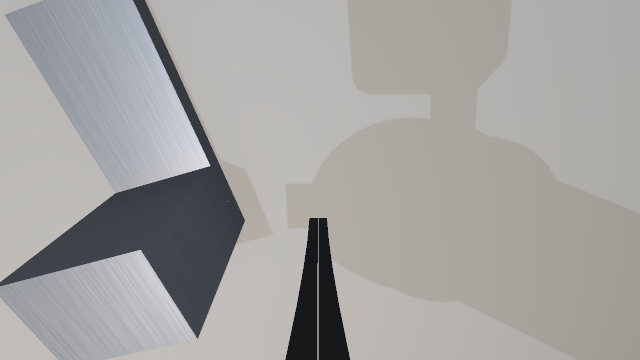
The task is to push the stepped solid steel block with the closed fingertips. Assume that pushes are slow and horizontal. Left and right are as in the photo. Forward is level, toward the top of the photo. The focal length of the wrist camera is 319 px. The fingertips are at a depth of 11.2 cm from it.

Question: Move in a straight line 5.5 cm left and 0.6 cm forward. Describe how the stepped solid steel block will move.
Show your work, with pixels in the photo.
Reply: The push goes from (318, 223) to (159, 208).
In the photo, it goes mostly left.
The center of mass is at (147, 209). Projected to the push's height, it's at (132, 225).
The push's line passes above the center of mass.
Pushing left, above the center of mass, turns it counterclockwise.
Answer: It slides, and turns counterclockwise by about 5° (seen from above).

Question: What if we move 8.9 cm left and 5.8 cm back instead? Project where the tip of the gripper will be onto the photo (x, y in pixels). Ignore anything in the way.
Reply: (110, 341)

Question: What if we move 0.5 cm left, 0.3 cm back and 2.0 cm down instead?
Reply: (306, 203)

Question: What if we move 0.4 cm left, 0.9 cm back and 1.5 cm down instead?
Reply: (308, 223)

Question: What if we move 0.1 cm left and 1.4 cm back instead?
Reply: (315, 256)

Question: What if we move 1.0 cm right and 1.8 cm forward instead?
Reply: (347, 176)
